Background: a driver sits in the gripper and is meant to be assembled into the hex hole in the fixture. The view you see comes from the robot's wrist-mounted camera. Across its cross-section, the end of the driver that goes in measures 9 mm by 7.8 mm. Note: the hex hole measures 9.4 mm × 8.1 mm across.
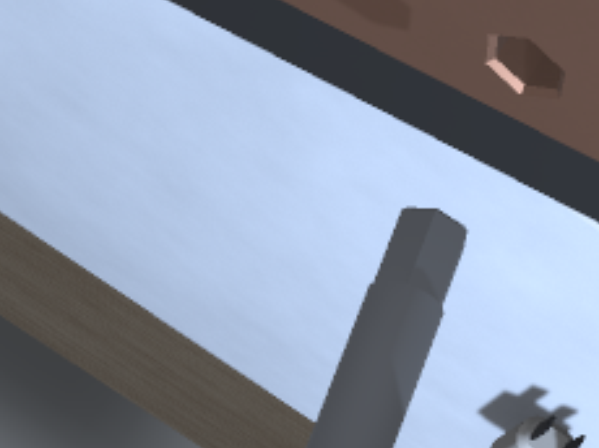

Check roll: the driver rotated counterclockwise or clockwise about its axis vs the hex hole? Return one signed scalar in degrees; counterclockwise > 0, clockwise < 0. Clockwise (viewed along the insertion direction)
-2

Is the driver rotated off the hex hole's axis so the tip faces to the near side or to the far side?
Far side

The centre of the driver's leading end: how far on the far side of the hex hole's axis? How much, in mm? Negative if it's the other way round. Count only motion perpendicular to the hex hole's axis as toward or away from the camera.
+3.9

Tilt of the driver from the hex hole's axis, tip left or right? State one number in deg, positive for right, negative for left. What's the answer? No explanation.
-10

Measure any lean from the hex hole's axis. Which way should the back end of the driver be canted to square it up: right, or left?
It should be canted left.
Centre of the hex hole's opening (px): [524, 67]
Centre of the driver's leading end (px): [434, 224]
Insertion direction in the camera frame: [0.52, -0.84, 0.13]
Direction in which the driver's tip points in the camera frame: [0.35, -0.92, 0.20]
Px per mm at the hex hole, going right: 8.8
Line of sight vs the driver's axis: 63 degrees
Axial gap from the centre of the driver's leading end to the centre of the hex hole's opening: 19.9 mm
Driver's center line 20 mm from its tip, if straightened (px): [344, 368]
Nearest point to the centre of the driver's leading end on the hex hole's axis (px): [435, 208]
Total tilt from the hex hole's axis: 11 degrees
